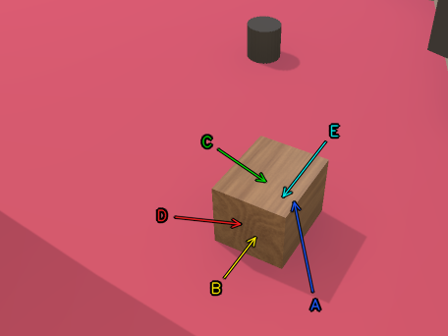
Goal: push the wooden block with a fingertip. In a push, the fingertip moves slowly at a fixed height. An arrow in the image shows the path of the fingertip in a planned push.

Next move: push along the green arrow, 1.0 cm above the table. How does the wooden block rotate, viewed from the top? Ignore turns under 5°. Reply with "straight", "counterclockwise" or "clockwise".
clockwise
